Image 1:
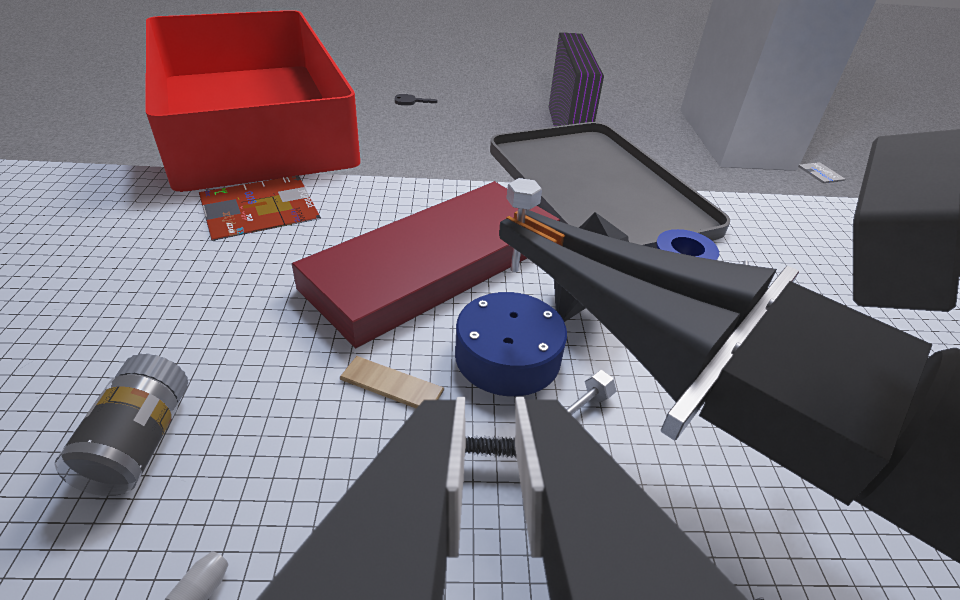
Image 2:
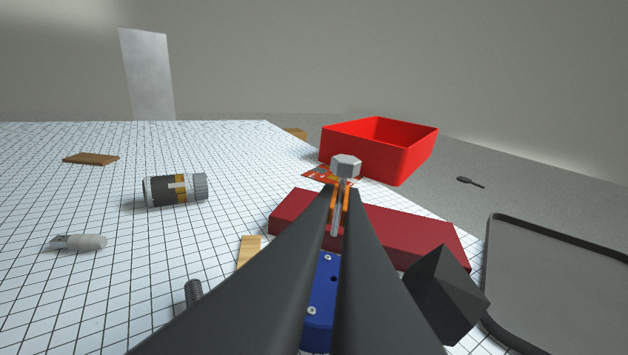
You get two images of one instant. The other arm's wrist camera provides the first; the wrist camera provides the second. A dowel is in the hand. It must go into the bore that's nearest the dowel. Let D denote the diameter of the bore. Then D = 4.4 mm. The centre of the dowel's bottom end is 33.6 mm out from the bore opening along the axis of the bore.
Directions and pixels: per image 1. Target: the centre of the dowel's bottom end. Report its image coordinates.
(514, 270)

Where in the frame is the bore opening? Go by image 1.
(513, 314)

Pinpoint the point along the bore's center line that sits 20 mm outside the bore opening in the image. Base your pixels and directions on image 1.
(517, 286)

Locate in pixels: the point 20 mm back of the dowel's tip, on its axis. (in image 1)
(518, 237)

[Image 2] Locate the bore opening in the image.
(333, 278)

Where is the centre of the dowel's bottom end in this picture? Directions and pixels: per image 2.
(333, 234)

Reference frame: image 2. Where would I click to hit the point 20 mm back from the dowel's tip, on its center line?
(338, 205)

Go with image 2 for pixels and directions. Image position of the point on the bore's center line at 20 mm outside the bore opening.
(337, 254)

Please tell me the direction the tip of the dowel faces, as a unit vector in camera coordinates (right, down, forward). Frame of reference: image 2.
[-0.11, 0.91, 0.40]

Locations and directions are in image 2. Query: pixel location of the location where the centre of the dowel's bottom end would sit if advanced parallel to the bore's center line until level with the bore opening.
(326, 276)

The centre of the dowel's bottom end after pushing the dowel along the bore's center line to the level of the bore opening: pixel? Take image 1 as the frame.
(508, 318)

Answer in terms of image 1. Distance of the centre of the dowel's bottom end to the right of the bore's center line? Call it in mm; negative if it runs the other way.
-2.6

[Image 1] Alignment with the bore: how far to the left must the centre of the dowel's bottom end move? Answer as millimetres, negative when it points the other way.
-2.6

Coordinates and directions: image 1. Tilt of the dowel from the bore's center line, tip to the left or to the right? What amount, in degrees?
0 degrees

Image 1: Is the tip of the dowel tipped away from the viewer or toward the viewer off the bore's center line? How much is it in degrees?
0 degrees

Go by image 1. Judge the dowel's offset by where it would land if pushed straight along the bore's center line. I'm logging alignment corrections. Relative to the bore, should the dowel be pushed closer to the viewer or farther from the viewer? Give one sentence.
It should be pushed farther from the viewer.

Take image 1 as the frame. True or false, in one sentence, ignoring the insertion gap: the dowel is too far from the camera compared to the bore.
False, it is not too far from the camera.
